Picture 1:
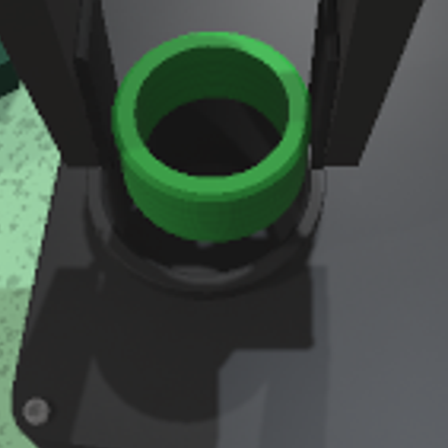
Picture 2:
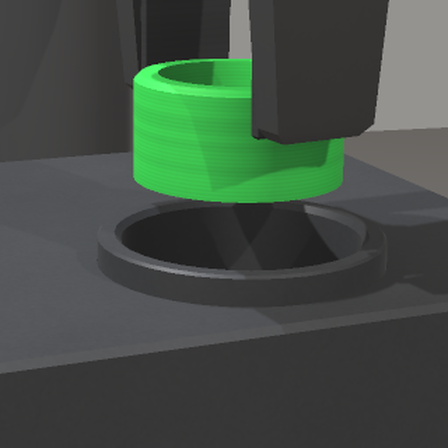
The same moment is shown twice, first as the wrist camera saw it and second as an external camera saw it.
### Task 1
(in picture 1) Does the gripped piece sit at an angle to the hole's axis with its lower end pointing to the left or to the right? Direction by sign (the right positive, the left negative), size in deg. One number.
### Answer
0
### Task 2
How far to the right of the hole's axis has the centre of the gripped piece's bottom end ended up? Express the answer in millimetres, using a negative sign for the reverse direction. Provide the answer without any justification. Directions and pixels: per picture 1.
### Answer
1.8
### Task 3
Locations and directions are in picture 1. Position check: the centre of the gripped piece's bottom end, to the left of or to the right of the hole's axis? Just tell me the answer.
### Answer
Right
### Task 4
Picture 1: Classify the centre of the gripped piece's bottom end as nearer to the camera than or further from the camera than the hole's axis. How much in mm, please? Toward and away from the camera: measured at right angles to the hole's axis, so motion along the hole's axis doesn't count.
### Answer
0.5 mm nearer
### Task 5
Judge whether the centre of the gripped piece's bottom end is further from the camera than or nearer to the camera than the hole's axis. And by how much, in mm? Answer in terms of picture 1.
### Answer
0.5 mm nearer
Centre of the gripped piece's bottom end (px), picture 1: [214, 157]
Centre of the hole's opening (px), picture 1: [205, 177]
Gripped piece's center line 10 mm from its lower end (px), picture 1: [212, 127]
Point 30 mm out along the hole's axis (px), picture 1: [198, 84]
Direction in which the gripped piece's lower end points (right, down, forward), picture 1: [0.00, 0.32, 0.95]
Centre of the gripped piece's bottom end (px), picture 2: [237, 176]
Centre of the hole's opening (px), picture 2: [241, 231]
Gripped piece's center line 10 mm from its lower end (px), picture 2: [238, 110]
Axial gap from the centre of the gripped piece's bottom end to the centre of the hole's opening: 8.0 mm
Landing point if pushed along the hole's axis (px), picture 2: [237, 228]
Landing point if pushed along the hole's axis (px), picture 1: [215, 179]
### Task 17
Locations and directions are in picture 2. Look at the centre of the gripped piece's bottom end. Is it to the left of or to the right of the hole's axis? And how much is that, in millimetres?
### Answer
0.6 mm left
